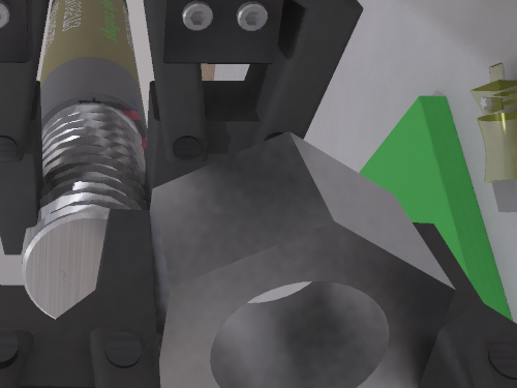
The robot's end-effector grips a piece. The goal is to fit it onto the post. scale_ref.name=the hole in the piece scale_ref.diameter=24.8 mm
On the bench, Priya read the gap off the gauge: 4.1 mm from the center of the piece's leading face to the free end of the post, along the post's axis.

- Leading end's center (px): [262, 245]
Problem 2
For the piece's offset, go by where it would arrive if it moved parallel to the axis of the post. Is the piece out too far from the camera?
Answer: No
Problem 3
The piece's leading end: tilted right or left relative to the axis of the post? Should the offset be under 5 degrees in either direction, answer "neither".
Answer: neither
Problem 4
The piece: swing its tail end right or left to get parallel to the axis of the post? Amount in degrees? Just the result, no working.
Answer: Left, 1 degree
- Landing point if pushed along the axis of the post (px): [257, 231]
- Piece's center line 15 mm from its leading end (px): [288, 318]
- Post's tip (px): [90, 273]
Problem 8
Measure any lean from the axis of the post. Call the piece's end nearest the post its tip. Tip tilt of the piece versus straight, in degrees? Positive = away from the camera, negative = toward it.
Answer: -7°
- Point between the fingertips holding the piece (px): [266, 243]
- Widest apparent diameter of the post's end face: 129 px
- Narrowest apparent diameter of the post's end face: 107 px
